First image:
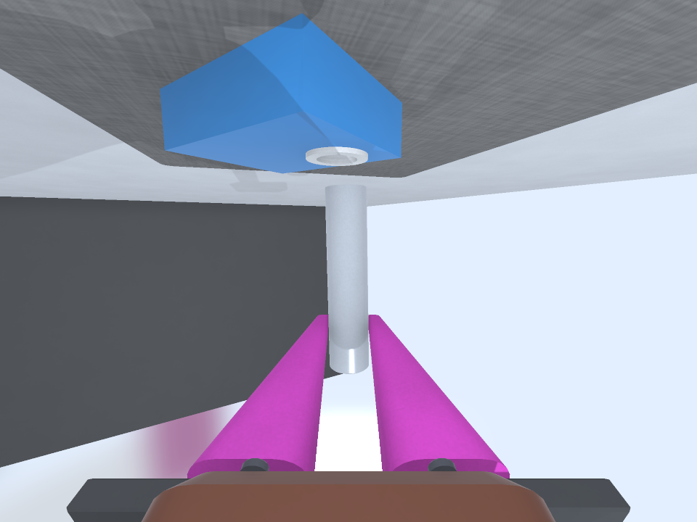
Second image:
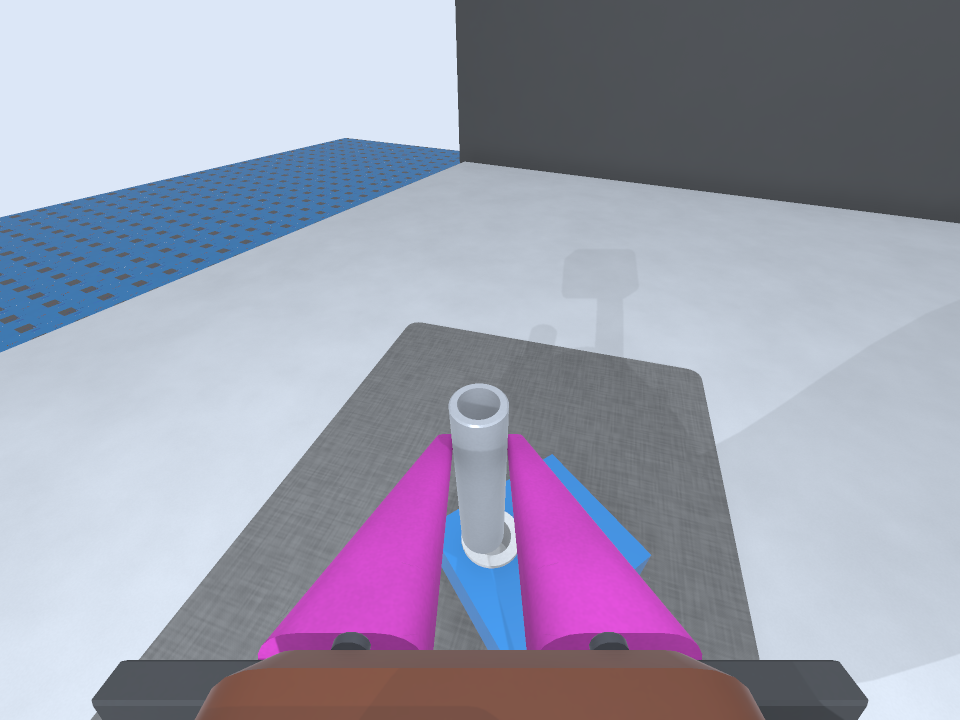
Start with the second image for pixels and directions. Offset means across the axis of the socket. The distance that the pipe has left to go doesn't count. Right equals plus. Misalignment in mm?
-3.6 mm
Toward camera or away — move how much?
5.2 mm away from the camera.
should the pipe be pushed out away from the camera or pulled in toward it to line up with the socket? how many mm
pushed out away from the camera, 5.2 mm
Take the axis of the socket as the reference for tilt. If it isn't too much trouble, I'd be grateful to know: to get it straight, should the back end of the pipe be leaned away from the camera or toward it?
Away
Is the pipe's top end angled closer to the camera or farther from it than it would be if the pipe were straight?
It's angled closer to the camera.
